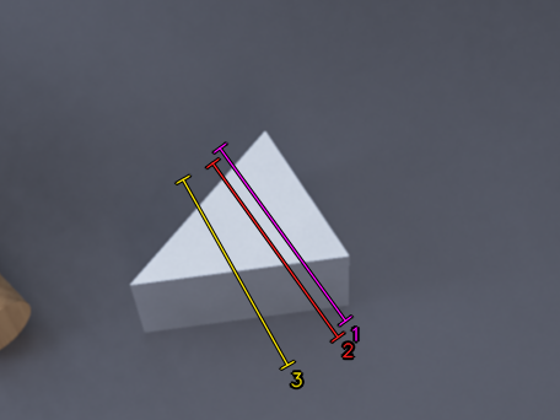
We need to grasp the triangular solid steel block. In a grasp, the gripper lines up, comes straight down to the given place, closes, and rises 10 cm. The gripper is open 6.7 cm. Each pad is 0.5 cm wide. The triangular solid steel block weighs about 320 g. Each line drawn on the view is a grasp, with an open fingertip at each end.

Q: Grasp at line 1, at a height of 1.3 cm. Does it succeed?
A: Yes.
